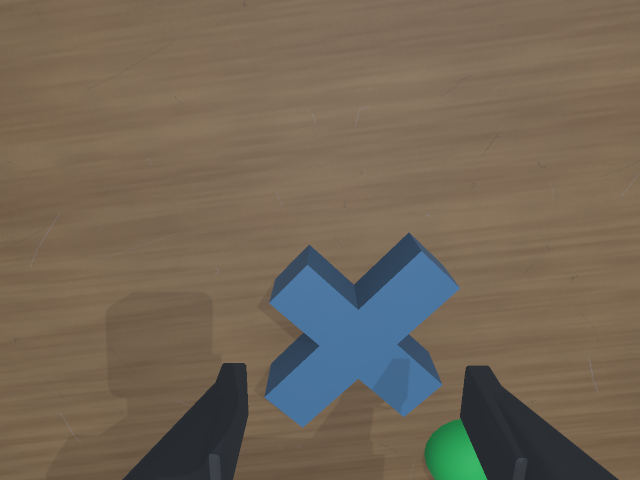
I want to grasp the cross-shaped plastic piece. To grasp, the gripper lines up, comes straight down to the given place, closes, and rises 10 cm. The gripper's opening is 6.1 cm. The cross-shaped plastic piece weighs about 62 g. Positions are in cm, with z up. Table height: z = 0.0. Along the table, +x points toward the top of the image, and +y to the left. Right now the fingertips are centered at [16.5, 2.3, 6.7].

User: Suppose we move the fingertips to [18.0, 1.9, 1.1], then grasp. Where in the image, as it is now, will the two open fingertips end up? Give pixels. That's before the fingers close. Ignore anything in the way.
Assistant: [280, 270] and [435, 272]

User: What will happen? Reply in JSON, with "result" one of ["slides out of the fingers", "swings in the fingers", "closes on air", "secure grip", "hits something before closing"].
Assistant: {"result": "hits something before closing"}
